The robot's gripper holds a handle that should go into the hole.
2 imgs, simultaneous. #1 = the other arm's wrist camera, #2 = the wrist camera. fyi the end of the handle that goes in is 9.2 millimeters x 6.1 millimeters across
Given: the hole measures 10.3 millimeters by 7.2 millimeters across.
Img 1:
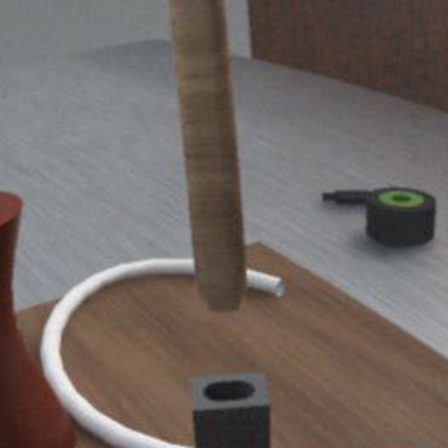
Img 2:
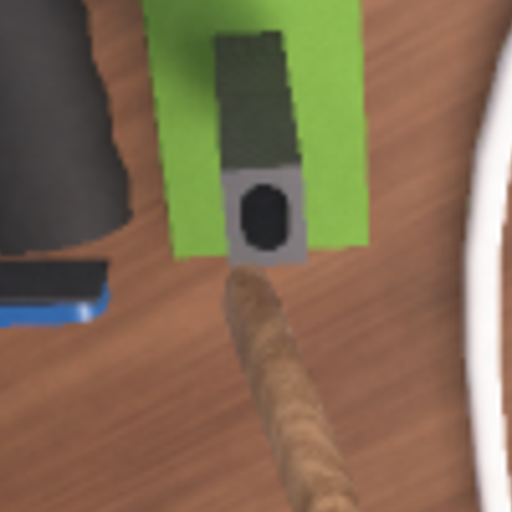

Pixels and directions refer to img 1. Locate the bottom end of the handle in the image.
(223, 308)

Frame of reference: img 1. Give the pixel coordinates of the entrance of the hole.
(229, 390)

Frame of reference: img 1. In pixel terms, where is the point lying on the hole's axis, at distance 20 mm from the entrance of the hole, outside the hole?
(223, 299)

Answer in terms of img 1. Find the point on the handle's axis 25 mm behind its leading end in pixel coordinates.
(212, 171)

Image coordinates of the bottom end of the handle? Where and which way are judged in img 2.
(241, 282)

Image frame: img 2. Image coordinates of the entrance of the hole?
(265, 218)

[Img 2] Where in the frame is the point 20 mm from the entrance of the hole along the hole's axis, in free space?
(271, 281)

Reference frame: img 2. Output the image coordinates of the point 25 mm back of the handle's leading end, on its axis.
(275, 372)

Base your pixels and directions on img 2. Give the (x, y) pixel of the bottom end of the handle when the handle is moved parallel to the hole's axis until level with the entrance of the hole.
(237, 217)

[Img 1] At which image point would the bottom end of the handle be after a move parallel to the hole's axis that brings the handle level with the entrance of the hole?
(228, 402)

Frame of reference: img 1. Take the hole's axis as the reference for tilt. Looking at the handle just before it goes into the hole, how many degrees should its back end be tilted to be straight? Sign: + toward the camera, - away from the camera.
+8°

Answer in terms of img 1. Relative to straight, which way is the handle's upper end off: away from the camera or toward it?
Its upper end is off away from the camera.

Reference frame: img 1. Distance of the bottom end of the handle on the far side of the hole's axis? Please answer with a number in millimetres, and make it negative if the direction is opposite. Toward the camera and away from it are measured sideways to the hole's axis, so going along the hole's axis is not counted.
-4

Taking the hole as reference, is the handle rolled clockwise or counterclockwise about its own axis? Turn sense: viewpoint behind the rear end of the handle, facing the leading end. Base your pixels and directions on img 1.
Clockwise
